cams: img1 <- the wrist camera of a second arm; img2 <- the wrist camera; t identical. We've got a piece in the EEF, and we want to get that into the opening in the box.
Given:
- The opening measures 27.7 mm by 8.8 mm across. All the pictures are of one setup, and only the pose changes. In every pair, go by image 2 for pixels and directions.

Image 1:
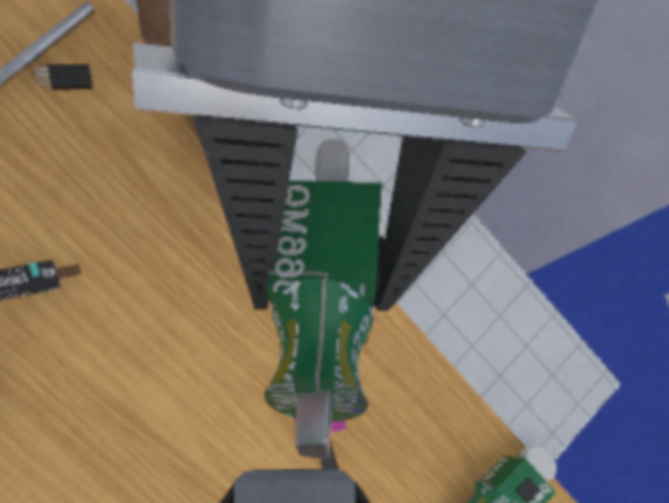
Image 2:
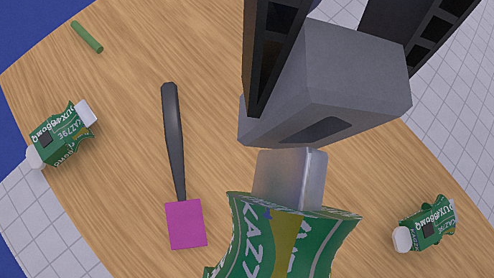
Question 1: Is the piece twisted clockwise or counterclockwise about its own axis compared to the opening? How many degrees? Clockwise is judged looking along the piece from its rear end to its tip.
4 deg clockwise
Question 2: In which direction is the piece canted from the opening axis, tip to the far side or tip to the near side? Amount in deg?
5 deg to the near side
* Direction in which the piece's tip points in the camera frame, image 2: [0.17, -0.96, 0.24]

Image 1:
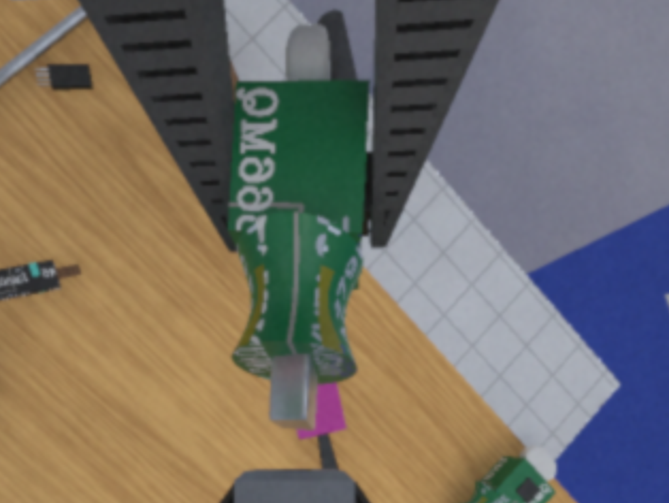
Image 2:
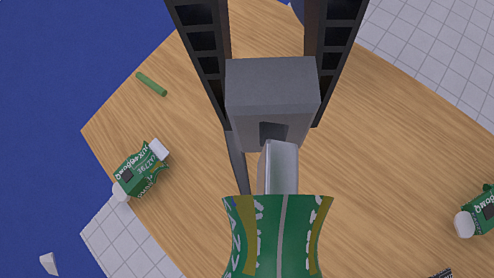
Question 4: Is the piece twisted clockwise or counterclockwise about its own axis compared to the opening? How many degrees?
5 deg clockwise
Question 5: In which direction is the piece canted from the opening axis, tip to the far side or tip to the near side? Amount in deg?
1 deg to the near side
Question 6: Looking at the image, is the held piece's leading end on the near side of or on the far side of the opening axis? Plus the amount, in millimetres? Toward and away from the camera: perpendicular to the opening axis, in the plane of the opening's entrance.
17.9 mm to the near side
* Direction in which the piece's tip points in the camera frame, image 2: [0.05, -0.92, 0.39]

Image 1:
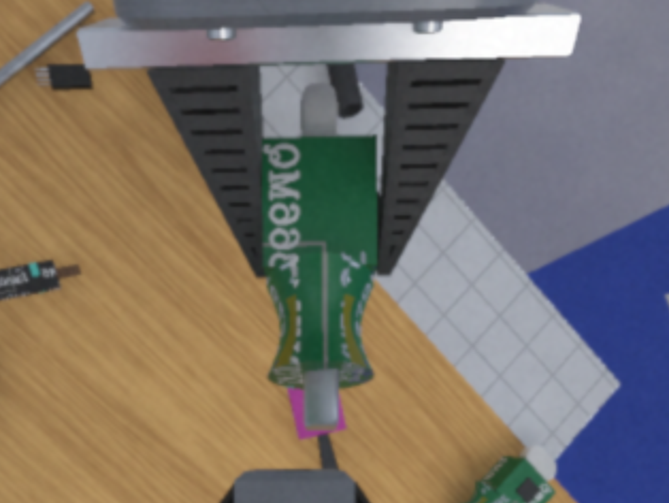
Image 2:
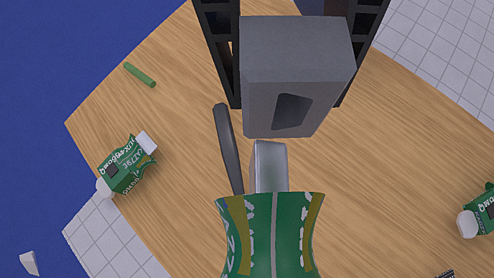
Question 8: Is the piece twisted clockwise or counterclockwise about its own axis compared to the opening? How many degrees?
2 deg clockwise
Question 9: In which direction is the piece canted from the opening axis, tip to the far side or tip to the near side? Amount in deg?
0 deg
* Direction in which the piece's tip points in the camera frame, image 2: [-0.01, -0.91, 0.40]
